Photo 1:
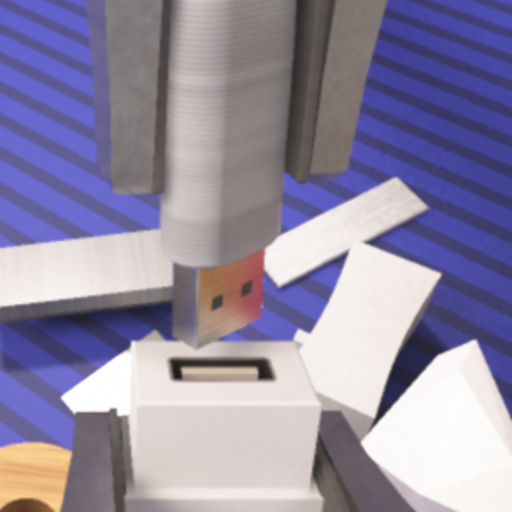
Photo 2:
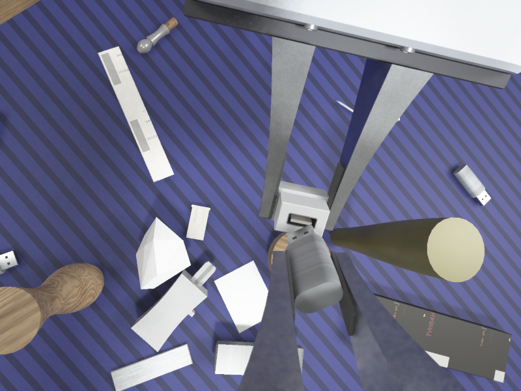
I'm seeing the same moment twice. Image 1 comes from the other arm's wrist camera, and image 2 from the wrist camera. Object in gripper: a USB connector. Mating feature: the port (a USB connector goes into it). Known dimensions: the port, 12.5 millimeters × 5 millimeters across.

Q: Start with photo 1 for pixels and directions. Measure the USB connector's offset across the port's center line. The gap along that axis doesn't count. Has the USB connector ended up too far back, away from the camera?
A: Yes
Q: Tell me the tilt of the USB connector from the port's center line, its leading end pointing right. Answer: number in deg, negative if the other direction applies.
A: 2
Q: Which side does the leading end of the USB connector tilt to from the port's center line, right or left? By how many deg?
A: Right, 2 degrees
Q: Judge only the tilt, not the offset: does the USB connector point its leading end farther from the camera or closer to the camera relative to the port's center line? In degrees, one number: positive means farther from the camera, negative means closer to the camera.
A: 1
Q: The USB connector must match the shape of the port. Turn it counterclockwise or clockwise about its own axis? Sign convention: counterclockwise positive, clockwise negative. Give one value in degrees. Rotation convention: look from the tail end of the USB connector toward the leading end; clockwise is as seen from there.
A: -39
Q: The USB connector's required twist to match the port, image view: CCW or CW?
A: CW
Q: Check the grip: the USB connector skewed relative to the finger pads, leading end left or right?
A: Right
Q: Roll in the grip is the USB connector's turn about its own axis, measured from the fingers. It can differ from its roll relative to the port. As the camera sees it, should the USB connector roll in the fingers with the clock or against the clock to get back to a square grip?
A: with the clock
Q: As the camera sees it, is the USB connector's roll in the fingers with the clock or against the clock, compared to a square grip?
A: against the clock
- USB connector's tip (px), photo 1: (217, 327)
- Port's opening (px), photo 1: (221, 369)
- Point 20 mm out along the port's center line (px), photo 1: (233, 224)
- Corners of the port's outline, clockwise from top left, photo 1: (169, 358), (267, 358), (274, 380), (173, 380)
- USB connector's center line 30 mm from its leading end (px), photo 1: (226, 100)
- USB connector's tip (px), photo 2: (300, 233)
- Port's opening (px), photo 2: (301, 221)
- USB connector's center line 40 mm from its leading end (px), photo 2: (316, 291)
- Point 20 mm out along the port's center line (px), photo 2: (306, 244)
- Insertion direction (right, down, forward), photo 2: [0.02, -0.37, 0.93]
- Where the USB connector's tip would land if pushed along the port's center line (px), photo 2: (299, 229)
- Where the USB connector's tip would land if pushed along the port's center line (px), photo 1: (215, 352)
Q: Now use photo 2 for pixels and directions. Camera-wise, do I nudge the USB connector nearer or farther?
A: nearer
